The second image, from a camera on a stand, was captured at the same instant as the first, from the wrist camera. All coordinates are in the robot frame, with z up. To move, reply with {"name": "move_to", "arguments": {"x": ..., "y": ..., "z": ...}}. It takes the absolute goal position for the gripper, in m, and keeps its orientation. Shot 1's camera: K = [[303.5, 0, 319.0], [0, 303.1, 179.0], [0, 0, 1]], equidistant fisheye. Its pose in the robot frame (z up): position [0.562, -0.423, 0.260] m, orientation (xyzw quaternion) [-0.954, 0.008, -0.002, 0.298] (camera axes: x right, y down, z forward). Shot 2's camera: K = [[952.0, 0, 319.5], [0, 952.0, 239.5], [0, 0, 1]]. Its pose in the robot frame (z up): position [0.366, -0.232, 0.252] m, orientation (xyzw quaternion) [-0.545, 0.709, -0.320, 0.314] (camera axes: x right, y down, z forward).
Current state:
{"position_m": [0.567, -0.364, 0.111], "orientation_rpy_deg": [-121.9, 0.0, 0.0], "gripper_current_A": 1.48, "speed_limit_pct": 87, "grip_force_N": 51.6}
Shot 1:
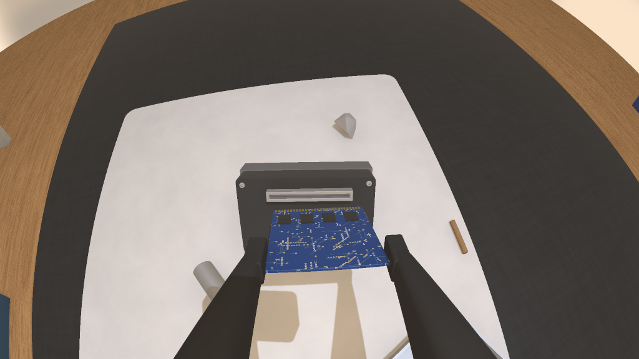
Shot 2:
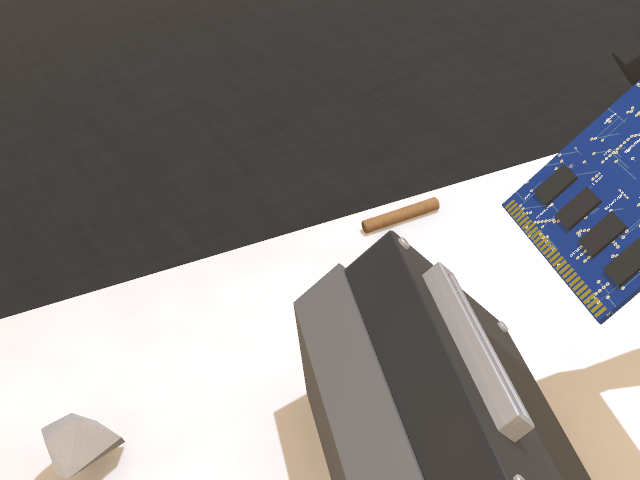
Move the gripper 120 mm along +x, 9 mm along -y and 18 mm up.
{"name": "move_to", "arguments": {"x": 0.687, "y": -0.373, "z": 0.129}}

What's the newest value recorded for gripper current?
1.48 A
